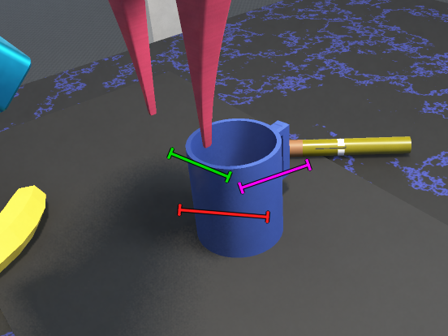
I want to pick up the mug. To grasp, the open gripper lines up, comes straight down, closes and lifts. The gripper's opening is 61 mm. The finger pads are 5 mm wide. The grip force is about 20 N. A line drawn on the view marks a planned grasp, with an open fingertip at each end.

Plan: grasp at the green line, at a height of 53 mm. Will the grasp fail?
No.
